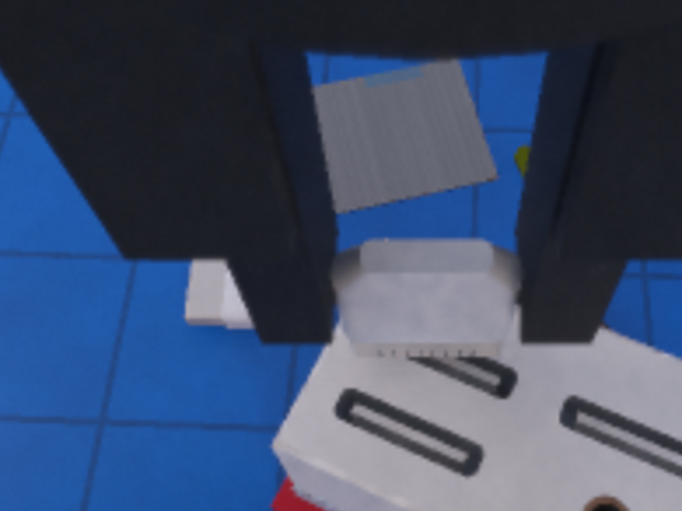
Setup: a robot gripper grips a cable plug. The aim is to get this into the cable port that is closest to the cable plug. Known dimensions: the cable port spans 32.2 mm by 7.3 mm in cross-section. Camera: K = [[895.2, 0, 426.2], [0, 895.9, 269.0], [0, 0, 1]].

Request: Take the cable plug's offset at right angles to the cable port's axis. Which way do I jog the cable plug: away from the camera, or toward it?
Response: toward
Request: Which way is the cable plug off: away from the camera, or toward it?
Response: away
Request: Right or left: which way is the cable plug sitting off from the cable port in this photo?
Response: left
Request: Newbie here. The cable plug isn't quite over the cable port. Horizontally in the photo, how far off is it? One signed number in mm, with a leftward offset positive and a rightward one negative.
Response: +3.8 mm
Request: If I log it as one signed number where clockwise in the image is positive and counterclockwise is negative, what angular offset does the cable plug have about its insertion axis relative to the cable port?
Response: -25°
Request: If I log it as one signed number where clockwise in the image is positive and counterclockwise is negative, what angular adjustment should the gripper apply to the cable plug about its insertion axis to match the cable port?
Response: 25°
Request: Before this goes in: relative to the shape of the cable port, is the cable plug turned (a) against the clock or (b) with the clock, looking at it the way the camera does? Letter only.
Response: a
